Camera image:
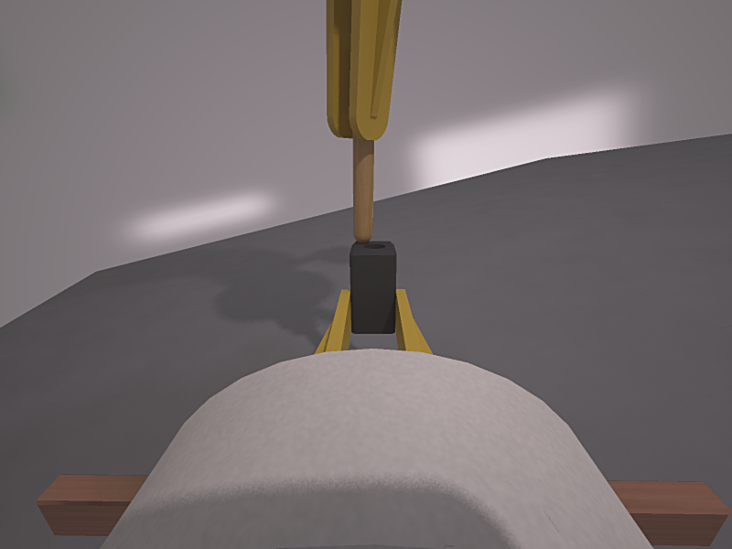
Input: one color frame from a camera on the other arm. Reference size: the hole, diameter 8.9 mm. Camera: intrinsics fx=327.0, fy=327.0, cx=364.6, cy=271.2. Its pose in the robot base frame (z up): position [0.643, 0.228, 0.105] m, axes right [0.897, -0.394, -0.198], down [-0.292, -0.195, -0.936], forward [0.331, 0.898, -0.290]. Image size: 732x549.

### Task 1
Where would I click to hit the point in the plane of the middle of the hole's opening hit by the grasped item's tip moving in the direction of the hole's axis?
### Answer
x=362, y=243

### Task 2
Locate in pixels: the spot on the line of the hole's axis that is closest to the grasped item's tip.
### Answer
x=374, y=245

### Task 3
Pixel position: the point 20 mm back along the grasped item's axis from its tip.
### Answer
x=363, y=195

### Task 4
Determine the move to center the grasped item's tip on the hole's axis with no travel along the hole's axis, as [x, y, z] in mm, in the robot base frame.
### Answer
[1.9, -8.0, -1.0]

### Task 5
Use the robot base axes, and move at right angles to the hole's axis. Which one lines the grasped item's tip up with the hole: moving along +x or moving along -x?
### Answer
+x

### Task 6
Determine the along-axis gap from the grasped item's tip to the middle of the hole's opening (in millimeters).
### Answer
0.2

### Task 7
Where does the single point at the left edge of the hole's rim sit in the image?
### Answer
x=364, y=246

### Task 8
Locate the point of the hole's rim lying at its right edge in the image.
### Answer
x=385, y=246

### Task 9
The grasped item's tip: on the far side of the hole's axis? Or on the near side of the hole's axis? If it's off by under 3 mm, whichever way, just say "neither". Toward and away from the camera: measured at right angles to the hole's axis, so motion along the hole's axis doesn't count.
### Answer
far side

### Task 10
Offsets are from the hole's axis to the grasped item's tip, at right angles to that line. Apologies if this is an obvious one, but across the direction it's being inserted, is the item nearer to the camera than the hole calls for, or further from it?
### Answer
further

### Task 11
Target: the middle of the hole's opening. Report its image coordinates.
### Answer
x=374, y=246

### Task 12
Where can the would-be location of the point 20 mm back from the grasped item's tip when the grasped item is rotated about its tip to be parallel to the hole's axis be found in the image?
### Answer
x=362, y=195

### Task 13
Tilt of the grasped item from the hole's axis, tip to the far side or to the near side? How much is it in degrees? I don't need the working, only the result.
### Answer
1° to the far side

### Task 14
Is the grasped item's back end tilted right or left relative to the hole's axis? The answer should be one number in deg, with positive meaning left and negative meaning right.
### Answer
-1

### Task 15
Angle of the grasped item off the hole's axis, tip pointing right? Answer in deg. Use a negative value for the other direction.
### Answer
-1

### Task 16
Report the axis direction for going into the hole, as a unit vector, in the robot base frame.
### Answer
[-0.17, 0.08, -0.98]

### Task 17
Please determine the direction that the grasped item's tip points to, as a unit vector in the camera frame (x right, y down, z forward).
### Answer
[-0.01, 0.95, 0.32]

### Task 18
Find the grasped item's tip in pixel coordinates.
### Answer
x=362, y=242
